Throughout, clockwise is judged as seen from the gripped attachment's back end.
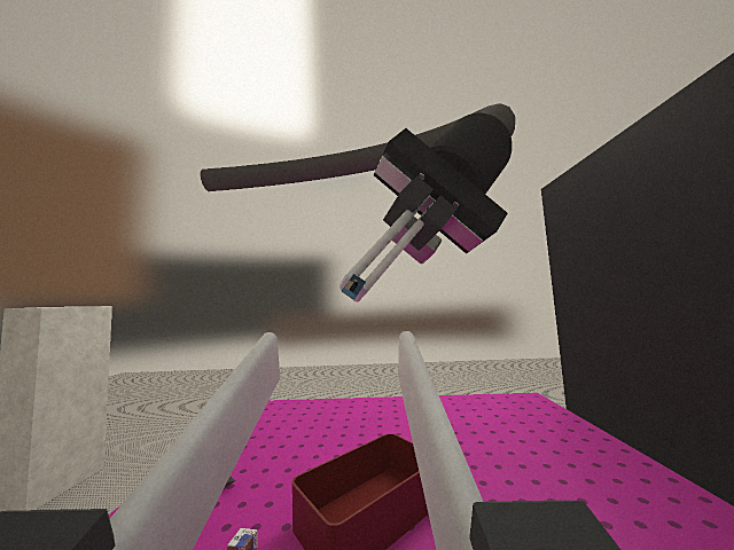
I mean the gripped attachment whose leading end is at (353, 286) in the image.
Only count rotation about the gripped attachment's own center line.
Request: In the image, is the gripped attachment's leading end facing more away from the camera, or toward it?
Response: Toward
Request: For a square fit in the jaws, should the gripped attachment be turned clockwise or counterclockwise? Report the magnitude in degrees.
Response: Counterclockwise, 6.5°
